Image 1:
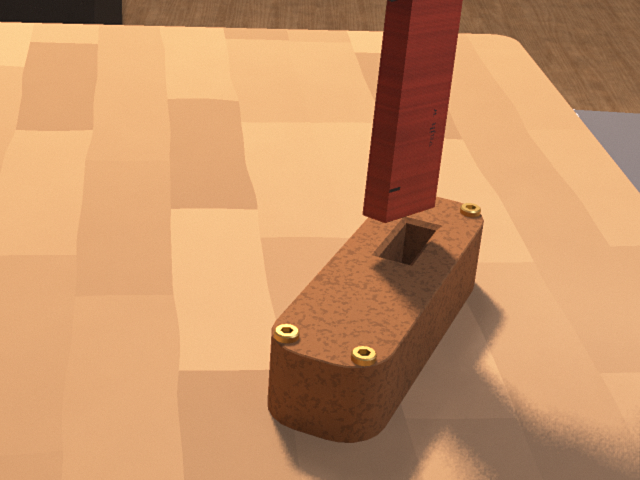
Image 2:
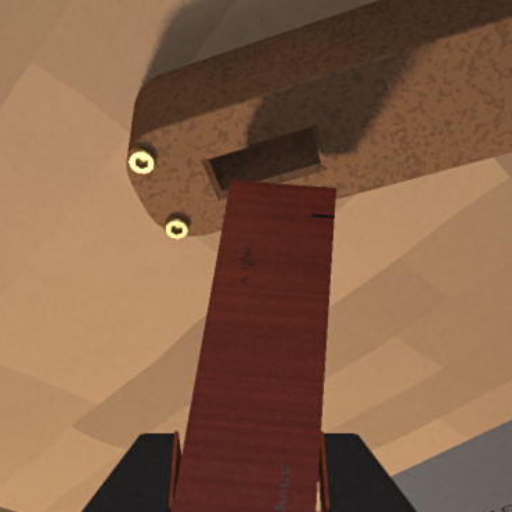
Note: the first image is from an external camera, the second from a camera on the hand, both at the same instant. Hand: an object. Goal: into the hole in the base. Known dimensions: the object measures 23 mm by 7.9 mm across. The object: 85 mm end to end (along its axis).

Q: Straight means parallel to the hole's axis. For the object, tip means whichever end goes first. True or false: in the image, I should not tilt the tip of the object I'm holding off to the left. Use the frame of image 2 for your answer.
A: False
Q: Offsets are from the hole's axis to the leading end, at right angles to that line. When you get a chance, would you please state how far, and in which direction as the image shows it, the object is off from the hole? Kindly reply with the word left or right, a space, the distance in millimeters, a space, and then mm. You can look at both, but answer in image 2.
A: right 3.4 mm
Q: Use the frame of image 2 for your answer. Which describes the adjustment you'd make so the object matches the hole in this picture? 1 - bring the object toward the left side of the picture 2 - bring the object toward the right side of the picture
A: 1
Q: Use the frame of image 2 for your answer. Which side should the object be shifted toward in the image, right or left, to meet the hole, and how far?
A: Left, 3.4 mm
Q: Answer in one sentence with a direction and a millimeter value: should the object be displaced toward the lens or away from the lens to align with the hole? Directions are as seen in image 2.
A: It should be displaced 1.9 mm toward the lens.
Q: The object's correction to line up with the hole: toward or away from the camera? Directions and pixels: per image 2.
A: Toward
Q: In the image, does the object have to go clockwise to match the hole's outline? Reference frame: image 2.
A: No.
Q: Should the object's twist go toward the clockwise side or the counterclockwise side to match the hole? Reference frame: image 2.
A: counterclockwise
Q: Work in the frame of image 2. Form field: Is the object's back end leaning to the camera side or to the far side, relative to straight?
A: The back end leans 4° to the far side.
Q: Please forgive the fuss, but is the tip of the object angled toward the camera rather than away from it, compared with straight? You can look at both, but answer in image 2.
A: Yes
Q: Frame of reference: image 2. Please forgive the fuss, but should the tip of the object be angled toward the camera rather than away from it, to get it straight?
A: No
